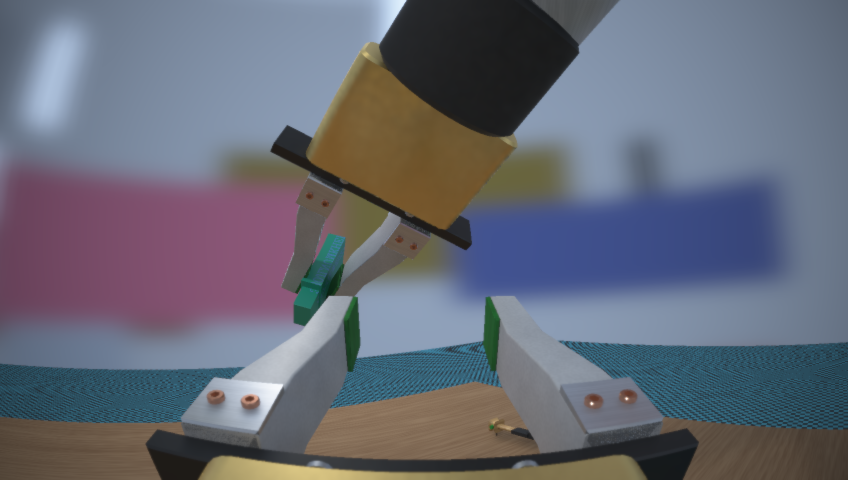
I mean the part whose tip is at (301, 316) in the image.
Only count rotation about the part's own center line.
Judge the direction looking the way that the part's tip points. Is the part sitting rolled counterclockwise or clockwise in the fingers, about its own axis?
Clockwise

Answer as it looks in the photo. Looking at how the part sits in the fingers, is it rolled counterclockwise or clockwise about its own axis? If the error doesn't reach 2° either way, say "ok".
Counterclockwise

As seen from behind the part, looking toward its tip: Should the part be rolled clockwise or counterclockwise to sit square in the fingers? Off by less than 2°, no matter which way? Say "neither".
Counterclockwise

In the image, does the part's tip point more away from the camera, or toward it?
Toward
